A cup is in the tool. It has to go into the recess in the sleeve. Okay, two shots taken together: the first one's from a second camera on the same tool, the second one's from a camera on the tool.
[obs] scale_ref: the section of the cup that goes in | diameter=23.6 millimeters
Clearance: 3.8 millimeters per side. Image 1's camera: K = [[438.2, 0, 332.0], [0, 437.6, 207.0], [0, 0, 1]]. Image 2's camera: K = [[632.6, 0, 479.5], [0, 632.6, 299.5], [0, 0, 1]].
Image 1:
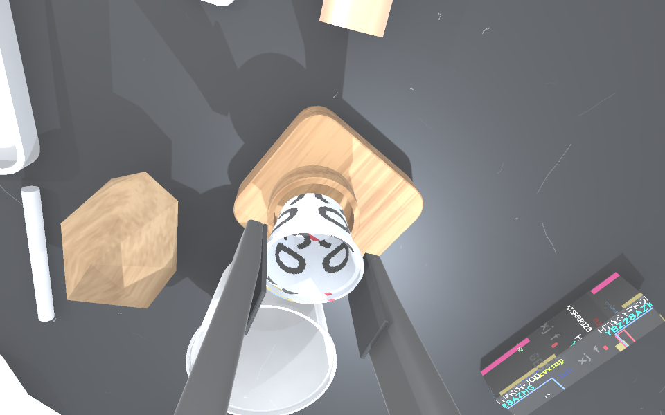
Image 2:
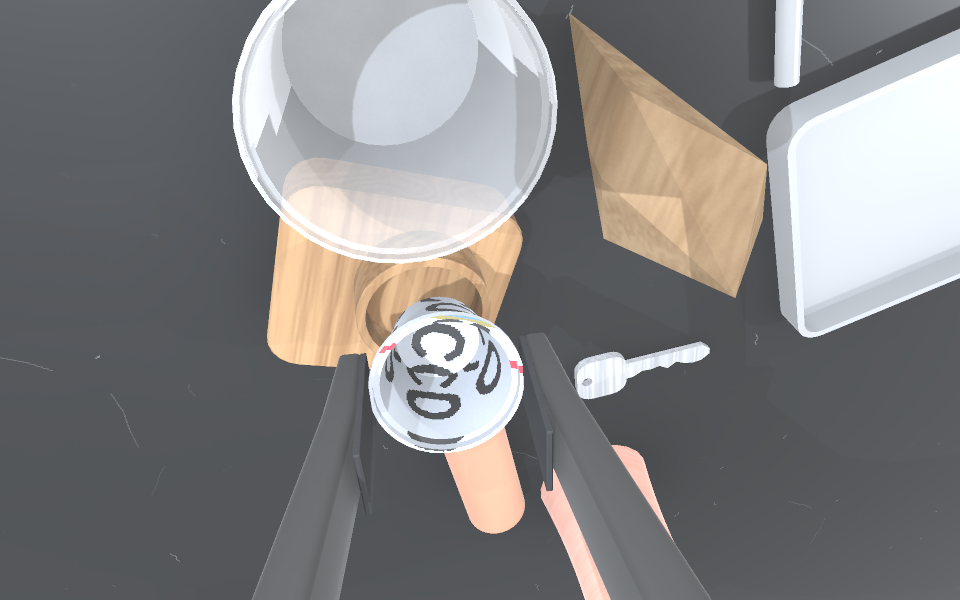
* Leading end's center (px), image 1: (312, 218)
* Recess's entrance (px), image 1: (314, 221)
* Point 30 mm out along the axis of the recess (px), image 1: (317, 262)
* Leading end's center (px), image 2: (437, 338)
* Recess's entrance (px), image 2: (425, 315)
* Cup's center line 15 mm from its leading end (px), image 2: (443, 365)
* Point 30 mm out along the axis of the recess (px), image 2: (441, 396)
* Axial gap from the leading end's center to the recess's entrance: 5.9 mm
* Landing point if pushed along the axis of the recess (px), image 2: (434, 324)
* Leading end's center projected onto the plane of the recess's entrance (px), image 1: (312, 211)
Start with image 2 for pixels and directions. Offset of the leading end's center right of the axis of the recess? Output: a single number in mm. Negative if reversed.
2.0
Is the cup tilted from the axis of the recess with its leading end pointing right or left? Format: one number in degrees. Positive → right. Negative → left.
1
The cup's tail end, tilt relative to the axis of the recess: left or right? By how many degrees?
1 deg left
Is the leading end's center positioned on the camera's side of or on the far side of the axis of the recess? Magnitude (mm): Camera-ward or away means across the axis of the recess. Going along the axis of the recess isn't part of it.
3.7 mm to the far side
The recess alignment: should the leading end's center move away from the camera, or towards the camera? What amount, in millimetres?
3.7 mm towards
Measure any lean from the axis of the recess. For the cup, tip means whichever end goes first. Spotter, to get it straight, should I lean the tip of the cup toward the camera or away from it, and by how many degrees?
Toward the camera, 15°
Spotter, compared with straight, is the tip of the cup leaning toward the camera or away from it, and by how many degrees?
Away from the camera, 15°
